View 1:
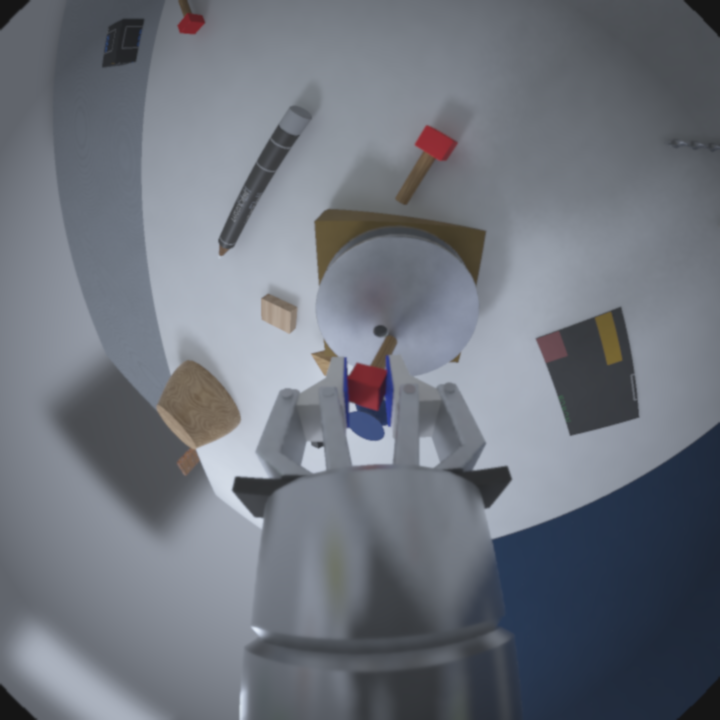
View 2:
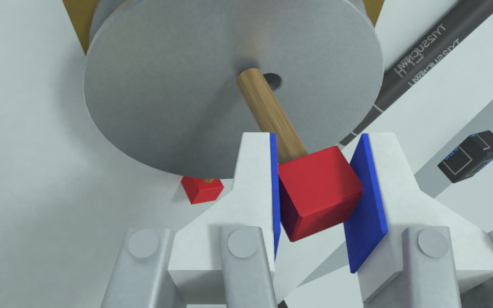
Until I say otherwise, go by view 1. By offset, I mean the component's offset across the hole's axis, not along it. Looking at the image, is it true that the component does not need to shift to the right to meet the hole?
Yes
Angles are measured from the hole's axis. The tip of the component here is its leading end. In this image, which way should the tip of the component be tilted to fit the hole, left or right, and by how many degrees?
Left, 16 degrees
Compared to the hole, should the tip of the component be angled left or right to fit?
Left.
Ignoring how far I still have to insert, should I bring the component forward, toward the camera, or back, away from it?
I should bring it forward.
